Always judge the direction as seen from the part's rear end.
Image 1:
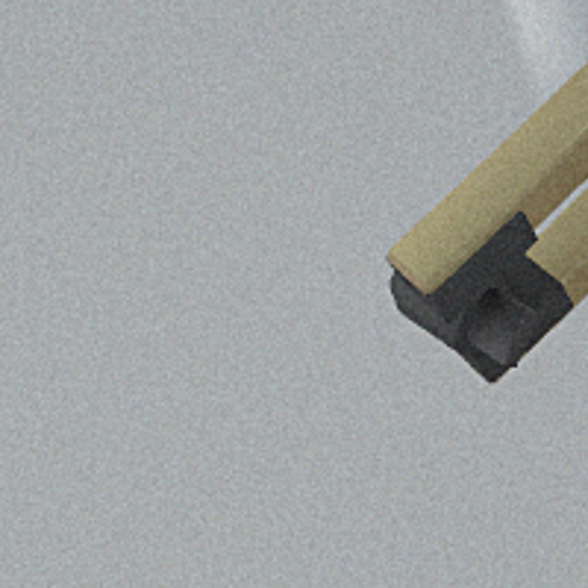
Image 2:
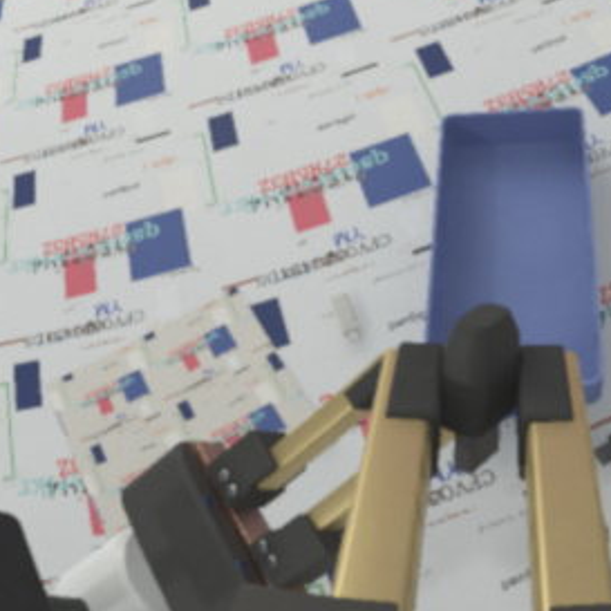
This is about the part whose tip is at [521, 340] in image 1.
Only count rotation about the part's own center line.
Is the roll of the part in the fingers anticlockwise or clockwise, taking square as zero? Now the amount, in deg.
clockwise, 30°
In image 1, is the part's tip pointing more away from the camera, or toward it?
toward
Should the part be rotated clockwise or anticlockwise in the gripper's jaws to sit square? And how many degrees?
anticlockwise, 30°
